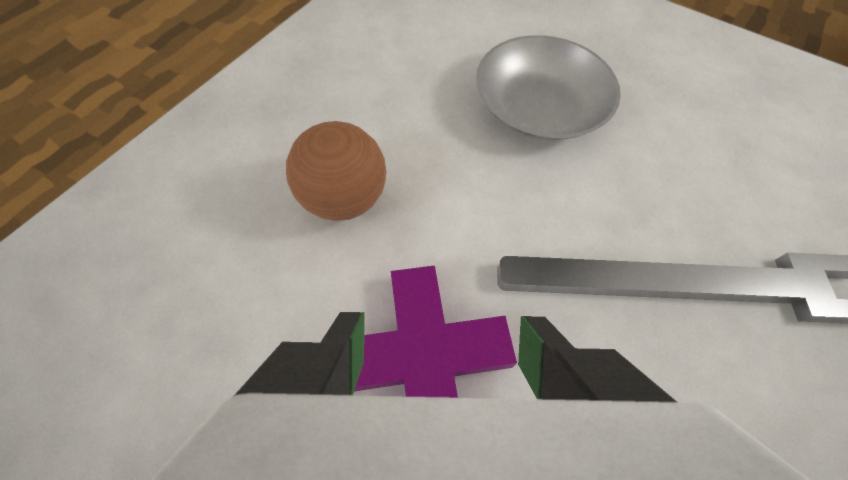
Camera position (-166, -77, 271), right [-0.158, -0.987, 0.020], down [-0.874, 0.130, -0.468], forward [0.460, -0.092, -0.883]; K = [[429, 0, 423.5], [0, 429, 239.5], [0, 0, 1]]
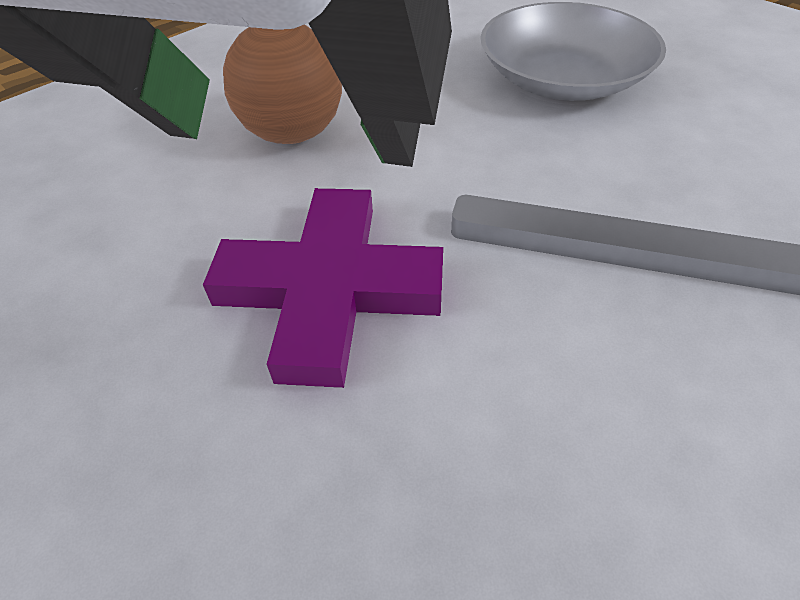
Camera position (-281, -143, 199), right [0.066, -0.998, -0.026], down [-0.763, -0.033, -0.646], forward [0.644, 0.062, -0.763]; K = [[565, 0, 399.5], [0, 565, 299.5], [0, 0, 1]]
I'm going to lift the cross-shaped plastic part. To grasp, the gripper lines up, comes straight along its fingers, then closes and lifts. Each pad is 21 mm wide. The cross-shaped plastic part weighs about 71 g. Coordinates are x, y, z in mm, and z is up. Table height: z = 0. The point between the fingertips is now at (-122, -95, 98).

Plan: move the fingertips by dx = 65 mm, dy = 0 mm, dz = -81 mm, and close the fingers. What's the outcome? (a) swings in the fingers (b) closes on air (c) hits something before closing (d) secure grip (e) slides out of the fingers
d

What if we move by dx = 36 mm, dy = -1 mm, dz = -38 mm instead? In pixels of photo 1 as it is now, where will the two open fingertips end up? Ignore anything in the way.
(366, 289) and (486, 292)

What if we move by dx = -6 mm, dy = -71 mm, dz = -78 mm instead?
(502, 364) and (611, 366)
